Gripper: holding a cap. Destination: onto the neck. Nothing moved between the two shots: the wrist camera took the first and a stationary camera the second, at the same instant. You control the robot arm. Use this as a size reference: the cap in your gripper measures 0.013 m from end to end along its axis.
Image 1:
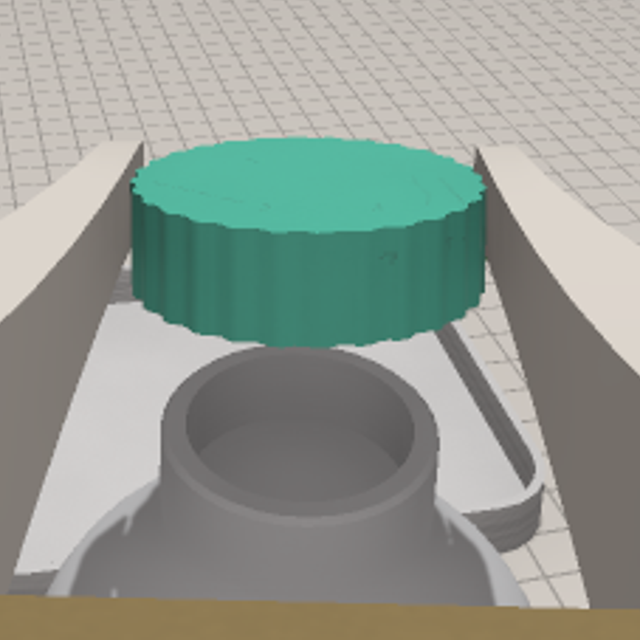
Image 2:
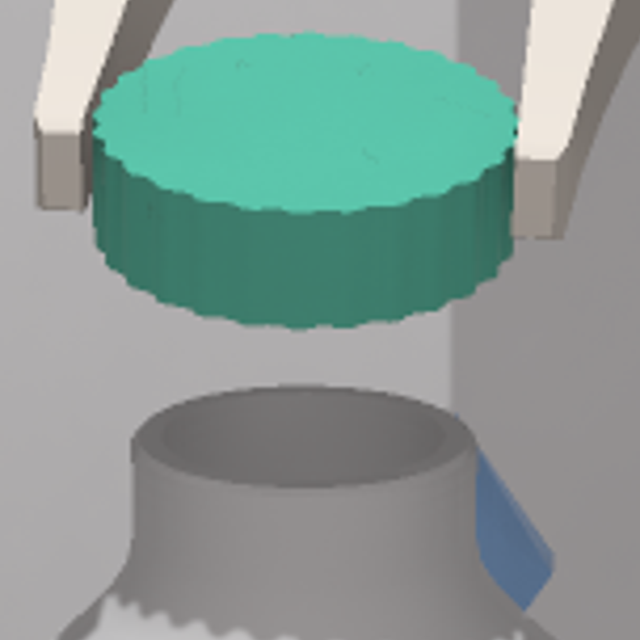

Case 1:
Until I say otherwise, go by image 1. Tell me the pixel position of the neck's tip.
(300, 422)

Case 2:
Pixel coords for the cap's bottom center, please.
(307, 279)

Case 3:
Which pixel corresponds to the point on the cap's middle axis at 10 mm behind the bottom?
(307, 201)

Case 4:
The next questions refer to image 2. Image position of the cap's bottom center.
(303, 229)

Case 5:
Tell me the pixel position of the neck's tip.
(303, 434)

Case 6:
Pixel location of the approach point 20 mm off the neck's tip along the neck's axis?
(302, 250)

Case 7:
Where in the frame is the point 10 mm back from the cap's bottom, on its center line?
(304, 142)

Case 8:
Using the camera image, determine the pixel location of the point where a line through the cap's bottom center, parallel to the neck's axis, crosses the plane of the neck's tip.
(304, 431)

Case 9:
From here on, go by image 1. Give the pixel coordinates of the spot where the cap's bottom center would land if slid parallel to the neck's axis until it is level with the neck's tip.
(300, 428)

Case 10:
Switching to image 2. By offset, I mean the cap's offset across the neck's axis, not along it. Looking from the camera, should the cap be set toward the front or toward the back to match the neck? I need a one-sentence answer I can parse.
It should be set toward the front.

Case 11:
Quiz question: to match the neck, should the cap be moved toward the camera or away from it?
Toward it

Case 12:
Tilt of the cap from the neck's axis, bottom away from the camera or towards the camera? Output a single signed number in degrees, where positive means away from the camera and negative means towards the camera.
12.4
